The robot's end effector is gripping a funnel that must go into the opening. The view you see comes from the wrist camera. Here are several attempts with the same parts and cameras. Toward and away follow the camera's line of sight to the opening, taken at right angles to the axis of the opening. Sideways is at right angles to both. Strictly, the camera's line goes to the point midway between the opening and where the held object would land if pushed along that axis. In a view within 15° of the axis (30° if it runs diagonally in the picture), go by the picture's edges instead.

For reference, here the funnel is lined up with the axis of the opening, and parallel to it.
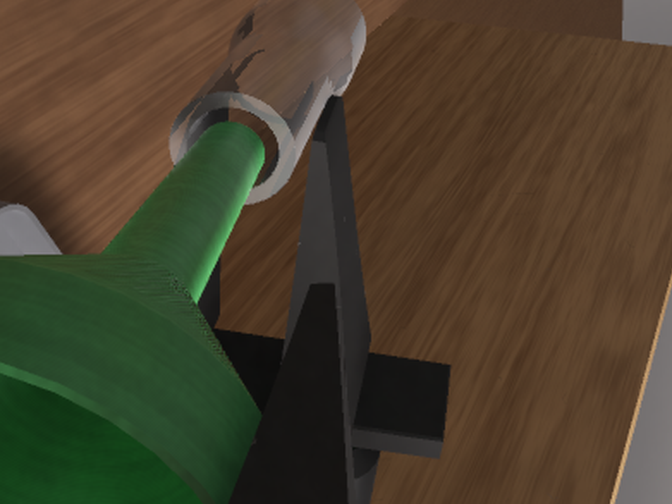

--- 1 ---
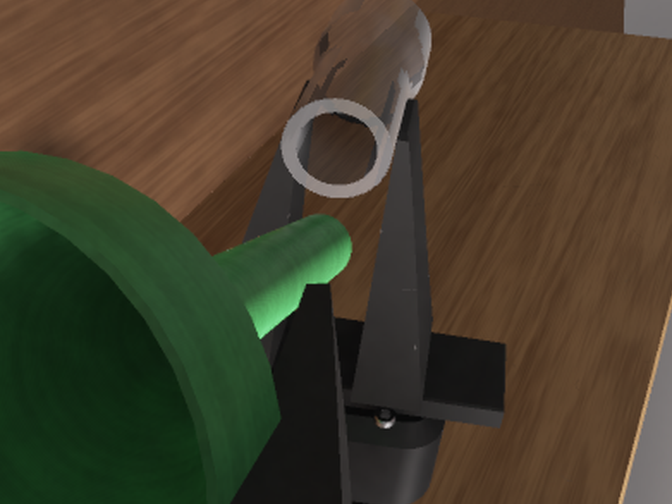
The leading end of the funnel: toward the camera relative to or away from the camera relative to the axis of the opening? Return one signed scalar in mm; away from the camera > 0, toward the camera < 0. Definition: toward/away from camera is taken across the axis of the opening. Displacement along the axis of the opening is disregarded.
6.0
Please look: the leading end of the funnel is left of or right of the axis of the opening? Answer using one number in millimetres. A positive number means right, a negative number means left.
2.8
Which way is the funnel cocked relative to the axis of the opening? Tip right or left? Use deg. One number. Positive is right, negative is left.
16
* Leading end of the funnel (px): [320, 246]

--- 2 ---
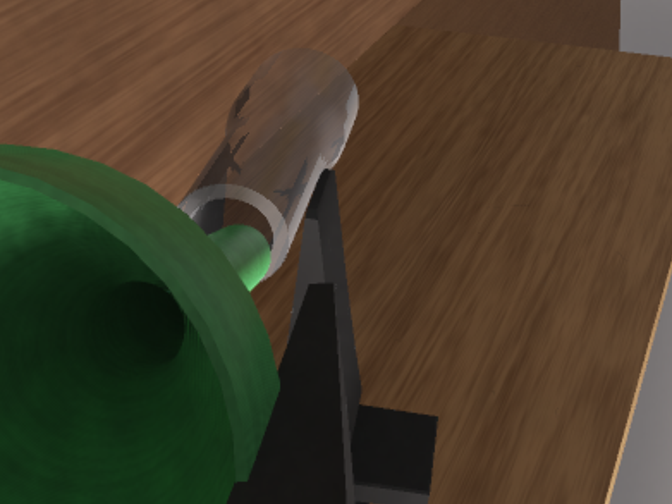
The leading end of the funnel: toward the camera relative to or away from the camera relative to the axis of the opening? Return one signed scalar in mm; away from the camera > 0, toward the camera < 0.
-1.8
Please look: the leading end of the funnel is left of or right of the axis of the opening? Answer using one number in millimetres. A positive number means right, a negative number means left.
2.6
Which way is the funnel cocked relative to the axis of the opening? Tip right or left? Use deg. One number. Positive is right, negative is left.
10
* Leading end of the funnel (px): [238, 256]

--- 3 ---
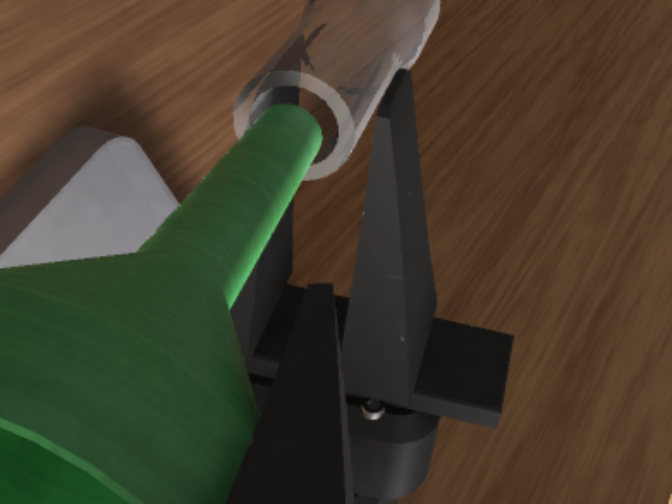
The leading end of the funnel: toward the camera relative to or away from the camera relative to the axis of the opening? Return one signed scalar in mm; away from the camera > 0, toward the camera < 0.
-0.3
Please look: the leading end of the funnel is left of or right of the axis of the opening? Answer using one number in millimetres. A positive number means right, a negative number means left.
0.0
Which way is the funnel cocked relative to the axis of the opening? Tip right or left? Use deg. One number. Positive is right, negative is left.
0
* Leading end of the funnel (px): [289, 133]

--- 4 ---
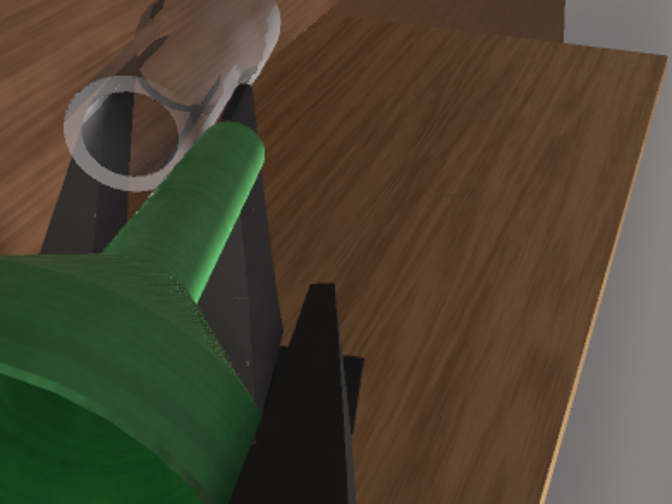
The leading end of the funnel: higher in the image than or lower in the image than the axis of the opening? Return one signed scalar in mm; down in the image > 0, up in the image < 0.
3.1
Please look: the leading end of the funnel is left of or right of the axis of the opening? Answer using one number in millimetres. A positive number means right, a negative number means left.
14.2
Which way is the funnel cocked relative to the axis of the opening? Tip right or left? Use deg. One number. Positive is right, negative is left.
3
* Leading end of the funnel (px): [231, 151]

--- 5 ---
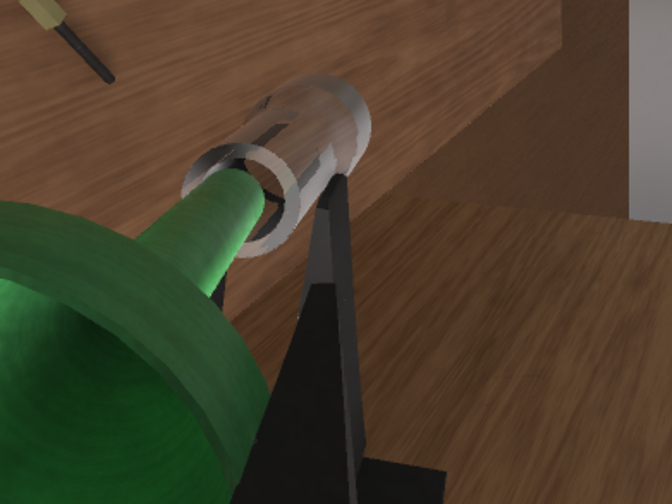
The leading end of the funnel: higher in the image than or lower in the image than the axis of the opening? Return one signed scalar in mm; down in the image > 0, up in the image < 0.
-1.8
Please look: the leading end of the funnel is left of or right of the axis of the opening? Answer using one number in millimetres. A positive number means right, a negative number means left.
0.2
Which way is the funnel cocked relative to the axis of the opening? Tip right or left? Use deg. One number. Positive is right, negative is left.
-1
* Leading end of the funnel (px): [231, 199]

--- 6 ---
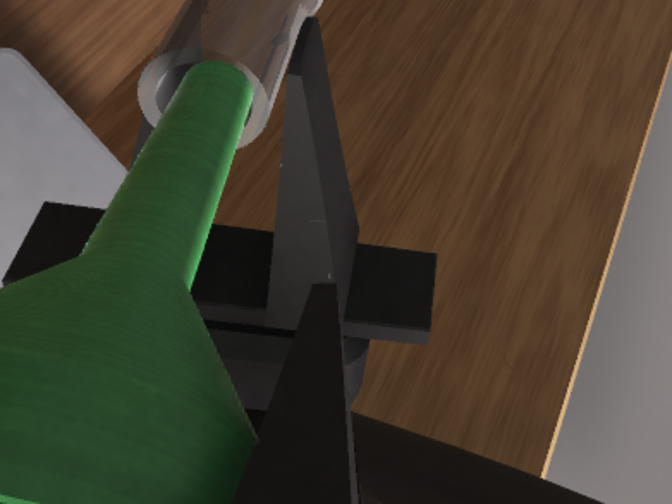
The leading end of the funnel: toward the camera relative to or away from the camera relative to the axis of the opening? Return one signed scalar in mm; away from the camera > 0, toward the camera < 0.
-3.6
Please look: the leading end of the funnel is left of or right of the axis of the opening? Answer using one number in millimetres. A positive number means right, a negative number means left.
1.1
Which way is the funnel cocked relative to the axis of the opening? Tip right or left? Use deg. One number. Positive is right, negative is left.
0
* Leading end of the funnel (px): [218, 89]

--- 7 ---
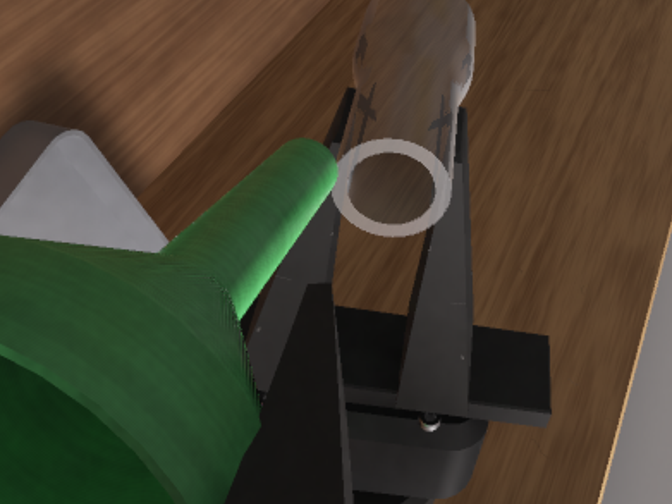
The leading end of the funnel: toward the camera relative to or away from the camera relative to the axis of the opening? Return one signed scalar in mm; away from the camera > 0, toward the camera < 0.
-2.3
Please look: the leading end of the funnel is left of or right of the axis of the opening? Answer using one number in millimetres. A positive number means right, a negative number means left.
-13.2
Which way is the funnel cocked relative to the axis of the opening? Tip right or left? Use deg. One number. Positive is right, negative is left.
12
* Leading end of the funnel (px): [306, 168]
